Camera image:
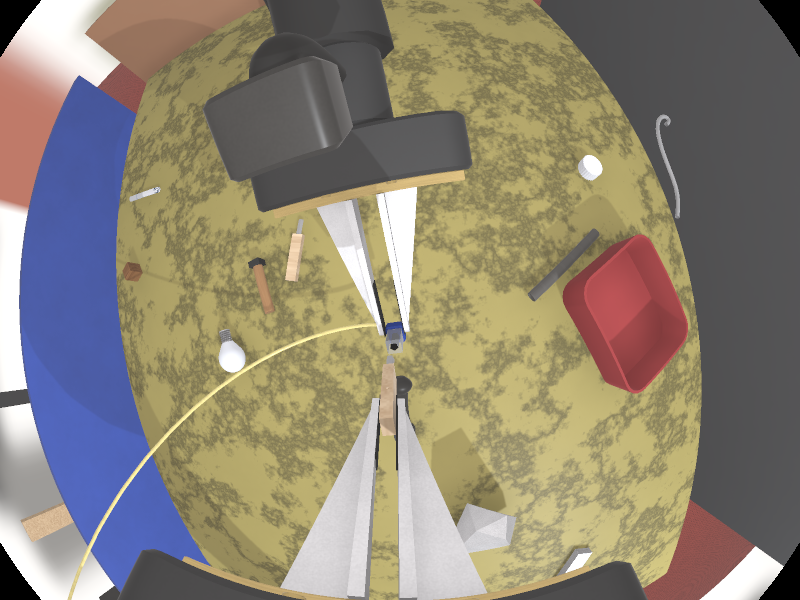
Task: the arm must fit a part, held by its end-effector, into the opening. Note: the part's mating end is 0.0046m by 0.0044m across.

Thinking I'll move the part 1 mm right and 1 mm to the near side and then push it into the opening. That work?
Not yet. Swing the part's tail end 2.8° left and 2.1° to the far side, pivoting on its tip. Roll it 3.3° counterclockwise, as seen from its tail end. Then make that move, and push it straight in.

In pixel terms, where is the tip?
(390, 358)

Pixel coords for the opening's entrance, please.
(394, 346)

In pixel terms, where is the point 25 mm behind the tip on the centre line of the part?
(389, 382)

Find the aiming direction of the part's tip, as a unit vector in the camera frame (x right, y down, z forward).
[-0.01, -0.32, 0.95]

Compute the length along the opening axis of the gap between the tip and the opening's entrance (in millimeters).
12

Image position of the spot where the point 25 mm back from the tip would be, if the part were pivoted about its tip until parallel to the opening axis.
(386, 384)

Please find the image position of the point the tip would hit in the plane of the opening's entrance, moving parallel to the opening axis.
(391, 347)

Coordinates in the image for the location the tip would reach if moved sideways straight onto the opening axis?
(392, 357)
